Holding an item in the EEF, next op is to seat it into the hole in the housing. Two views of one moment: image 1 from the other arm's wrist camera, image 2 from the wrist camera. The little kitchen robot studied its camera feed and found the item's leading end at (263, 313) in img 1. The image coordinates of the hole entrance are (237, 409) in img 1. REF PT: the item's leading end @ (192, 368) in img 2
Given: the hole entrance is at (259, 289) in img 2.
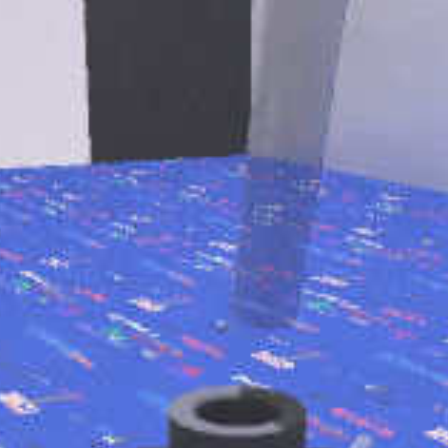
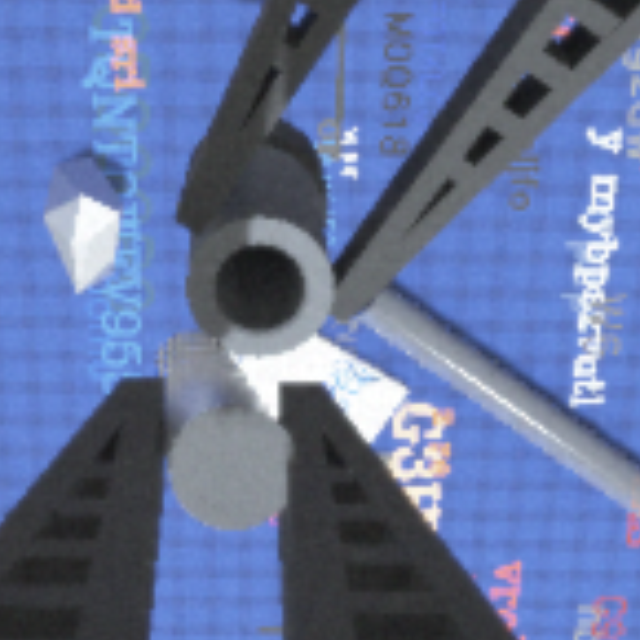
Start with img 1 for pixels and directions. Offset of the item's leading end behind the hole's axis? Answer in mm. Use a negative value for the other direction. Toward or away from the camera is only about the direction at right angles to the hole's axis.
+10.9
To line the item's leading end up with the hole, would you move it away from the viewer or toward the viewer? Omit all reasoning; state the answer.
toward
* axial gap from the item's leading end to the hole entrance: 11.0 mm
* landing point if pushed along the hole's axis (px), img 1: (261, 384)
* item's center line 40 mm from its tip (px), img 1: (300, 36)
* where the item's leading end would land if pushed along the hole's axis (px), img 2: (194, 339)
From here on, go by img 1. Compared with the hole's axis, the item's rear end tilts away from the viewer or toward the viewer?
toward
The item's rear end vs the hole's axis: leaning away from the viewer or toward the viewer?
toward
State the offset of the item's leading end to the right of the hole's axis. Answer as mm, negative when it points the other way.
+3.4
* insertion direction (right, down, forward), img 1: [-0.03, 0.91, 0.42]
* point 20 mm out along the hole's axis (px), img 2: (261, 339)
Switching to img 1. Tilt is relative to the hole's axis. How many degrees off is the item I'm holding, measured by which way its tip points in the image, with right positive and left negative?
-5°
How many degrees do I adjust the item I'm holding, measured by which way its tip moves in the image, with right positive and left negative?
5°
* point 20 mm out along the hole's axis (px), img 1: (239, 270)
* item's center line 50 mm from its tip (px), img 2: (210, 412)
